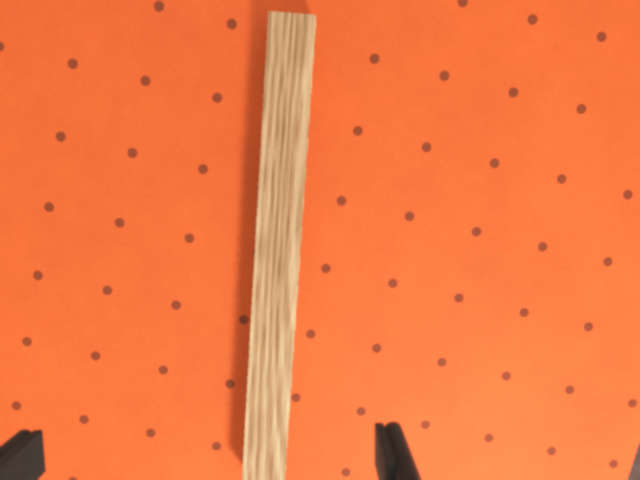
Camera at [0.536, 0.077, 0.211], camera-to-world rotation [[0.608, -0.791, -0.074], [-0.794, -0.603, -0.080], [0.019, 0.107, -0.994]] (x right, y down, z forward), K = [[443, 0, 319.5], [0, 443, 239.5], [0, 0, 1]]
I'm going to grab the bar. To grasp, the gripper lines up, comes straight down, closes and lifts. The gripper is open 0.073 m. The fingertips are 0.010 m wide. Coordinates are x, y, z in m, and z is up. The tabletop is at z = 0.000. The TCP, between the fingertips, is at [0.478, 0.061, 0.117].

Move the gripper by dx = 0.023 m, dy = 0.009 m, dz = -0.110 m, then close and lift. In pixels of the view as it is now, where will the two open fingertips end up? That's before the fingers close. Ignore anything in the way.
[198, 263] and [356, 260]

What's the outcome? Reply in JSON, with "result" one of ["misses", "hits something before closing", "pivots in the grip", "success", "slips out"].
{"result": "success"}

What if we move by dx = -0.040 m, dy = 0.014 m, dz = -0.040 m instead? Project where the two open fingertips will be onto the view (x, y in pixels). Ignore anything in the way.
[13, 447] and [244, 442]

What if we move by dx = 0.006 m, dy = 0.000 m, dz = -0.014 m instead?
[93, 398] and [381, 392]

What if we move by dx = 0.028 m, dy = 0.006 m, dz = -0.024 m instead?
[137, 305] and [407, 301]

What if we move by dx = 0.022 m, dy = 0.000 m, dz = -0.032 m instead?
[154, 328] and [405, 323]

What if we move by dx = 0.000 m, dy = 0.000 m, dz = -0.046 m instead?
[129, 368] and [354, 364]

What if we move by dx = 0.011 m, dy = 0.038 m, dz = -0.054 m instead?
[63, 267] and [281, 264]

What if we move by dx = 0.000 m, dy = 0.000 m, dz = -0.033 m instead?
[112, 385] and [358, 380]
